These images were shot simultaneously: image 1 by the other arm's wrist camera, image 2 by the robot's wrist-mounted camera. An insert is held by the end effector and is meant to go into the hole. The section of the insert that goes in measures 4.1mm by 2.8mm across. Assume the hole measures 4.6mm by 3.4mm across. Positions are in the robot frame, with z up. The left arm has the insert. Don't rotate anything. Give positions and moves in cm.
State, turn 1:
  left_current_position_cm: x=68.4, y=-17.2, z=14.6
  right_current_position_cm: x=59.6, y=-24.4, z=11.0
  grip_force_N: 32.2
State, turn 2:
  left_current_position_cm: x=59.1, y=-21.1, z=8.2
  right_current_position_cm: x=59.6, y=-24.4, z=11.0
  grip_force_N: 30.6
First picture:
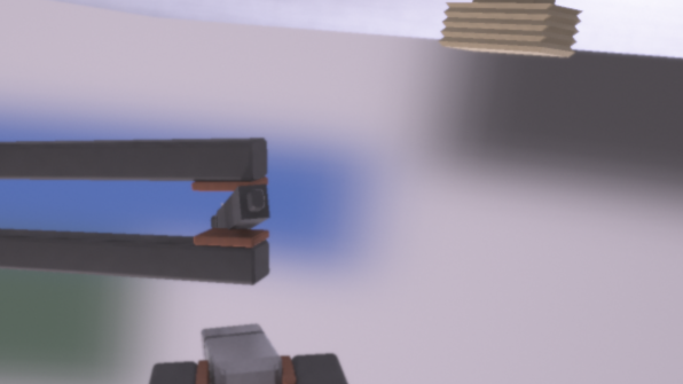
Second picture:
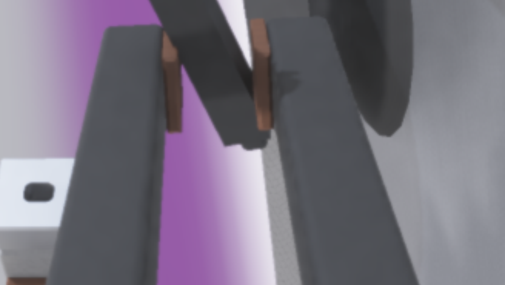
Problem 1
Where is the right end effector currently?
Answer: x=59.6, y=-24.4, z=11.0
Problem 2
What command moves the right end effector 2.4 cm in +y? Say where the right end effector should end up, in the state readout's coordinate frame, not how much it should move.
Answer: x=59.6, y=-22.0, z=11.0
